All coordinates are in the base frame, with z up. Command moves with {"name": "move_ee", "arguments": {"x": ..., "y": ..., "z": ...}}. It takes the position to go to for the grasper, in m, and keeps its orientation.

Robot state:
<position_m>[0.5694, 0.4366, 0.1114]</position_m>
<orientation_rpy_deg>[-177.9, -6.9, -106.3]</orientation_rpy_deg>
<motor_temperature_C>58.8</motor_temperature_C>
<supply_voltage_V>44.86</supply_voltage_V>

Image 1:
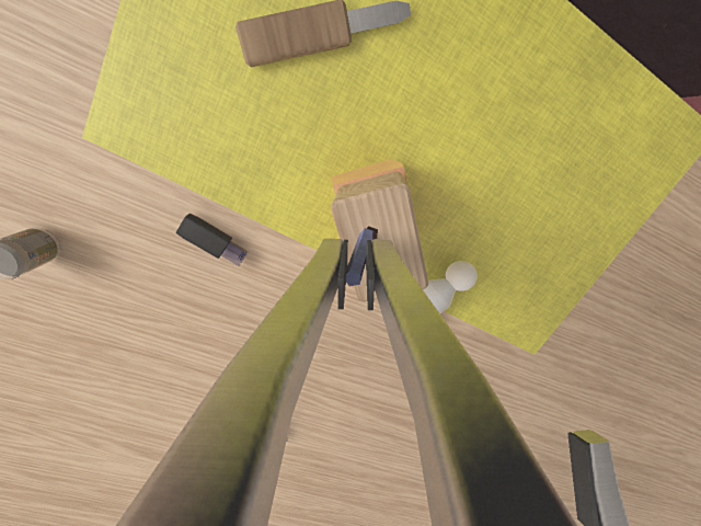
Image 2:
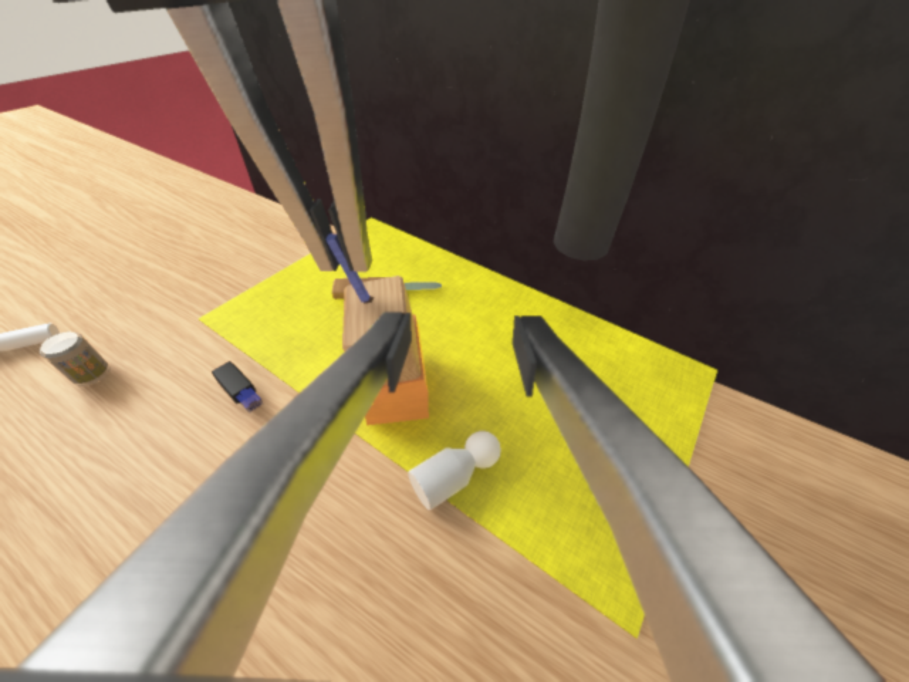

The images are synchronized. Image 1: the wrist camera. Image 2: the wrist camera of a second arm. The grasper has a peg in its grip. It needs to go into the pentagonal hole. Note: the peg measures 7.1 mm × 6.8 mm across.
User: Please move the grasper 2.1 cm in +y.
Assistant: {"name": "move_ee", "arguments": {"x": 0.5694, "y": 0.4576, "z": 0.1114}}
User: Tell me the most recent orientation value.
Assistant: [-177.9, -6.9, -106.3]
